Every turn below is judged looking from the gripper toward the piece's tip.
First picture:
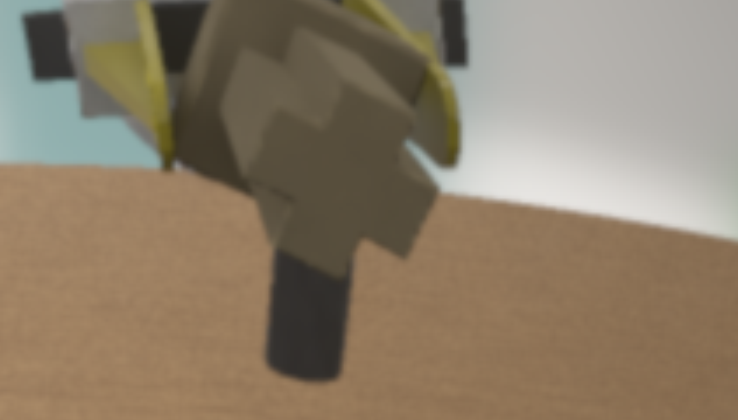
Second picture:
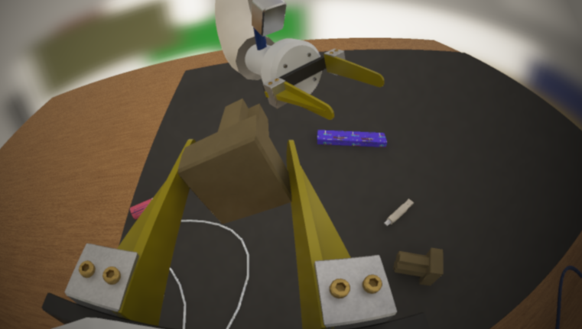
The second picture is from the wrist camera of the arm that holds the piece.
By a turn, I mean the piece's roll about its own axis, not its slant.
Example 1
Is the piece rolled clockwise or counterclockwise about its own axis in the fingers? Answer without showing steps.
Counterclockwise
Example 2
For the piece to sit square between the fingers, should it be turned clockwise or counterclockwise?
Clockwise
